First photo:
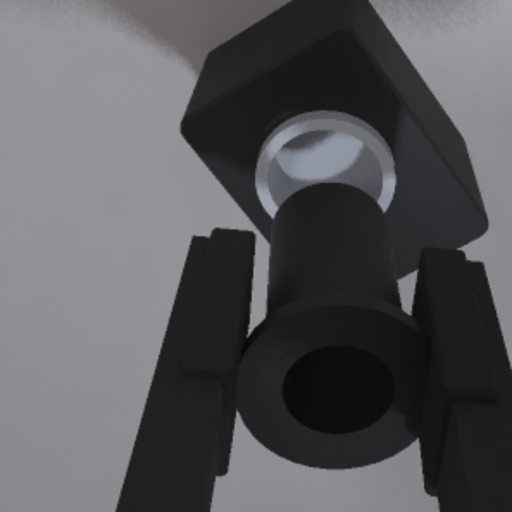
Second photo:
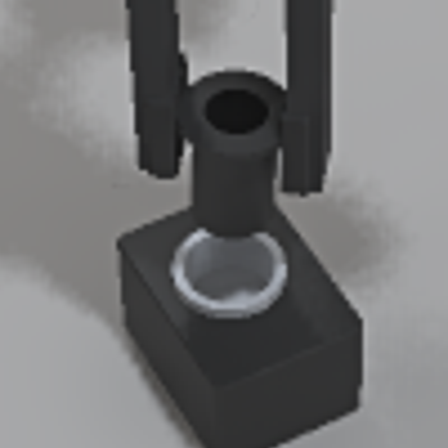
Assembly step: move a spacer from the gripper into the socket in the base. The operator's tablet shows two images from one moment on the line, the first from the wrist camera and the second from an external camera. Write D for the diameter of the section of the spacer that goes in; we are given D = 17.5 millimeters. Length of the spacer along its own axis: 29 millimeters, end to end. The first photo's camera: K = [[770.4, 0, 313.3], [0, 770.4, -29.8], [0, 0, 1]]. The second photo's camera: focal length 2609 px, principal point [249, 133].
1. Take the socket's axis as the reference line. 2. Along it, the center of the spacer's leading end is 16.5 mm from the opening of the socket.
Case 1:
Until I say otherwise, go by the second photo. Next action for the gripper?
Tilt the spacer's rear end 3° to the left, pivoting on its leading end. Move the spacer 1.1 mm to the left and 1.8 mm nearer to the camera. Then slide it straight in.
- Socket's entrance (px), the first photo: [325, 181]
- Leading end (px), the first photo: [329, 233]
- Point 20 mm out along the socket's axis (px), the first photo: [323, 259]
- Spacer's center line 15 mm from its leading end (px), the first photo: [333, 305]
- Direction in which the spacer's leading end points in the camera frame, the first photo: [-0.02, -0.30, 0.95]
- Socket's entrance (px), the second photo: [229, 266]
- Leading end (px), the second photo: [232, 207]
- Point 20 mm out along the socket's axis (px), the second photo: [227, 203]
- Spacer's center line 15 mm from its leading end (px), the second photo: [234, 158]
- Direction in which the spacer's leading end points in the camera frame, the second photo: [-0.03, 0.69, 0.72]
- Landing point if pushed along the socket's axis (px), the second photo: [234, 259]
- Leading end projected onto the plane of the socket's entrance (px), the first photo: [330, 171]
